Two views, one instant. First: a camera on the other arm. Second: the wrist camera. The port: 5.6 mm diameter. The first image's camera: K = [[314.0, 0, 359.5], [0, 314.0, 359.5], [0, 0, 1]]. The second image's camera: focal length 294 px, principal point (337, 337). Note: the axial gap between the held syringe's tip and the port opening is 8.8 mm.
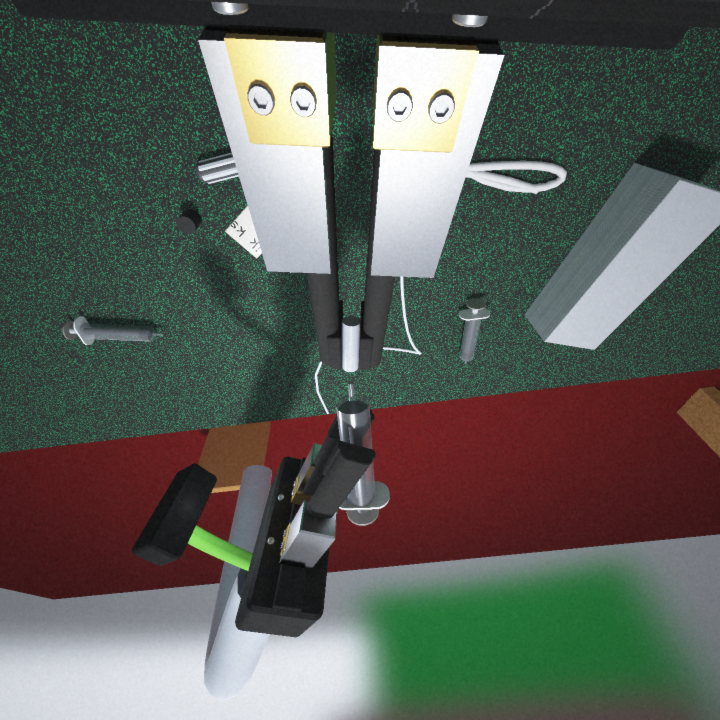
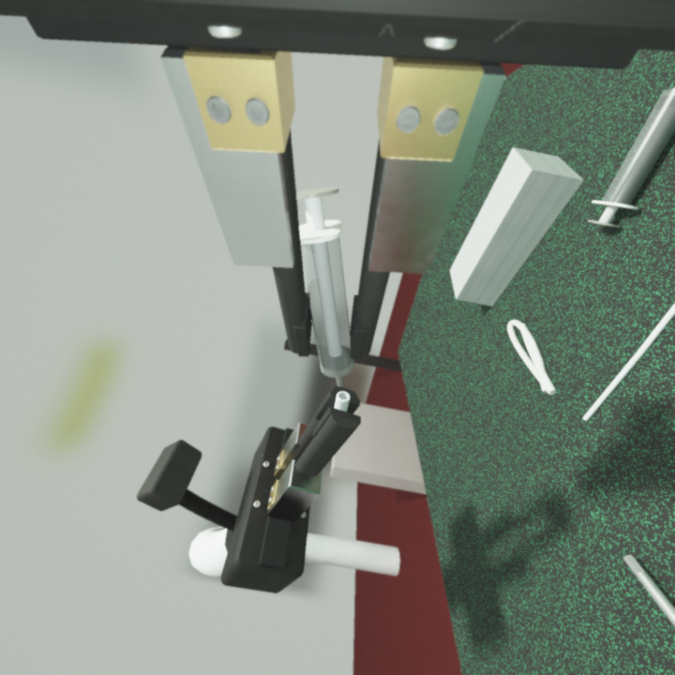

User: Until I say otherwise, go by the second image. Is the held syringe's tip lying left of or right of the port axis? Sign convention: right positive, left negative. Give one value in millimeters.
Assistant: -3.3
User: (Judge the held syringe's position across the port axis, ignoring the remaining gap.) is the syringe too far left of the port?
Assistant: yes
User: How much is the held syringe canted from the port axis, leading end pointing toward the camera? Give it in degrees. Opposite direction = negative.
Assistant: 4
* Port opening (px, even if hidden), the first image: (350, 367)
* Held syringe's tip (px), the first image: (350, 383)
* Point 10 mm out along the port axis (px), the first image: (350, 380)
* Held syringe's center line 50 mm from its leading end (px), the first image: (357, 452)
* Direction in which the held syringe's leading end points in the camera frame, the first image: [-0.07, -0.88, -0.47]
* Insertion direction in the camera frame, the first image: [0.04, -0.73, -0.68]
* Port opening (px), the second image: (343, 396)
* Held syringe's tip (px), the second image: (340, 385)
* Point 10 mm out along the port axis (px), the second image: (346, 384)
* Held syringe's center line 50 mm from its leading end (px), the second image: (329, 310)
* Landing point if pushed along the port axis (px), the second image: (338, 395)
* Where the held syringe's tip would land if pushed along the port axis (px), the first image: (350, 371)
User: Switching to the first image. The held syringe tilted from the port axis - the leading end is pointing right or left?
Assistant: Left
